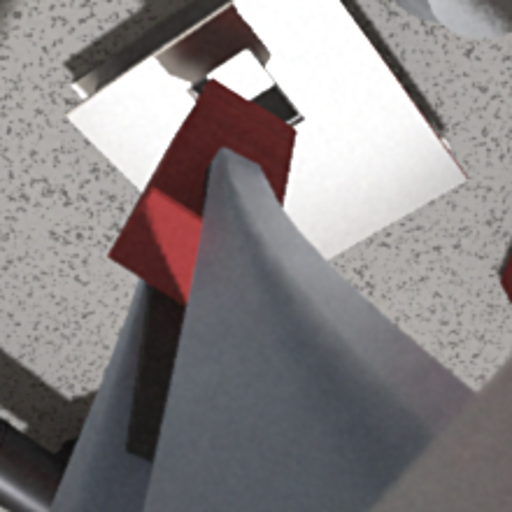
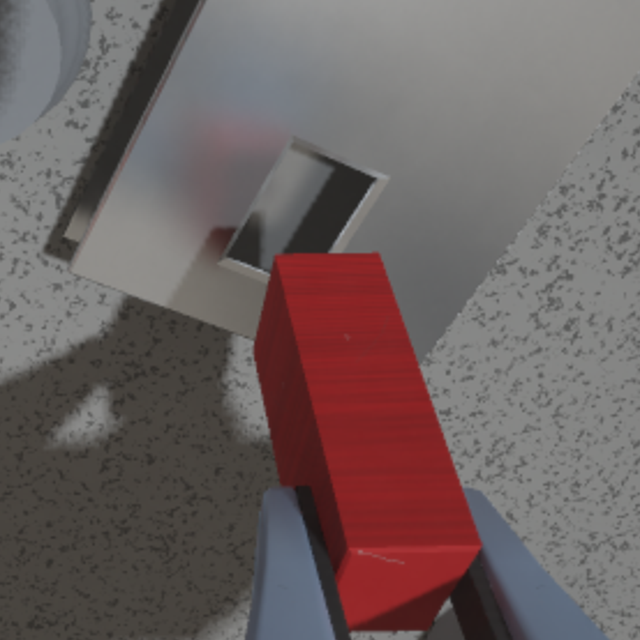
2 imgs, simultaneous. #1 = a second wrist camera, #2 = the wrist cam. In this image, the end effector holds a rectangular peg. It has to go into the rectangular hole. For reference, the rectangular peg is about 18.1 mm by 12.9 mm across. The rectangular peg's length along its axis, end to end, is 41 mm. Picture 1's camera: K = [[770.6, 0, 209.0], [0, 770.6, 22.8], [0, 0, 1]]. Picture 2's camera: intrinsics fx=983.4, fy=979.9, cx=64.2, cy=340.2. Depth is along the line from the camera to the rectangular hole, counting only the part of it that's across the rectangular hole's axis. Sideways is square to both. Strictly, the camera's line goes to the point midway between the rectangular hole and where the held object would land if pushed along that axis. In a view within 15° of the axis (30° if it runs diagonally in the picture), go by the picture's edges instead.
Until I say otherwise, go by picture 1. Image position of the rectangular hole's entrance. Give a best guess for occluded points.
[246, 104]

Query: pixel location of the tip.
[236, 129]

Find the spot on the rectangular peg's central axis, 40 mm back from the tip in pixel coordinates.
[189, 254]

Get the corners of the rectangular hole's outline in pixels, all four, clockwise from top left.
[190, 90], [247, 52], [301, 118], [245, 153]

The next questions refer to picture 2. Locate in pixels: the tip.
[311, 301]

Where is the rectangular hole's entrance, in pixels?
[301, 221]

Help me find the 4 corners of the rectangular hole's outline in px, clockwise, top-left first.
[294, 144], [380, 181], [308, 292], [225, 260]

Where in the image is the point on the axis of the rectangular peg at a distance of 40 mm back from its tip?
[388, 581]

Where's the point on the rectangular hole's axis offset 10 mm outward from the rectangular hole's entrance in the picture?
[320, 254]

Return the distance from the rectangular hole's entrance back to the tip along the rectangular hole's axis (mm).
14.4 mm

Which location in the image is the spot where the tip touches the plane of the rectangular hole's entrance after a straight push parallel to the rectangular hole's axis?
[285, 251]

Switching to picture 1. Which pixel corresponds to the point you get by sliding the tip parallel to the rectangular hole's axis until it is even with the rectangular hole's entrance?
[230, 88]

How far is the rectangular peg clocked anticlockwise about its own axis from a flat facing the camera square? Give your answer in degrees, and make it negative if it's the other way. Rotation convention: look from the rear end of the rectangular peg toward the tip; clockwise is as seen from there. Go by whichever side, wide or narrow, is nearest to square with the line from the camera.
-12

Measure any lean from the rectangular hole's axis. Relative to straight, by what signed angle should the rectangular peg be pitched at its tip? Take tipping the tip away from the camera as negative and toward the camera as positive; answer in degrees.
+11°

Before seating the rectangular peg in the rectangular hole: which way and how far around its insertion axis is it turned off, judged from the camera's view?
counterclockwise 24°

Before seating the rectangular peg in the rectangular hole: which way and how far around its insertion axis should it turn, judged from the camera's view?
clockwise 24°

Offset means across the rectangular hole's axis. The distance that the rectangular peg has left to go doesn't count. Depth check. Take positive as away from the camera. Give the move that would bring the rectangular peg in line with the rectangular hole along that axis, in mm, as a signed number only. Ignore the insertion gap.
+4.2

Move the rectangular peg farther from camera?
Yes

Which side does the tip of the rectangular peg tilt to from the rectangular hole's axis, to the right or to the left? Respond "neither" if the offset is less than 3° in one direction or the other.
Right

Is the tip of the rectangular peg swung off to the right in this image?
Yes.

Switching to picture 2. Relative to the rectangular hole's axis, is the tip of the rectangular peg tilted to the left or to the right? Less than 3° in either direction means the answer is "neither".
Right

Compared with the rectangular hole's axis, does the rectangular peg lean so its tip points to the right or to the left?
Right
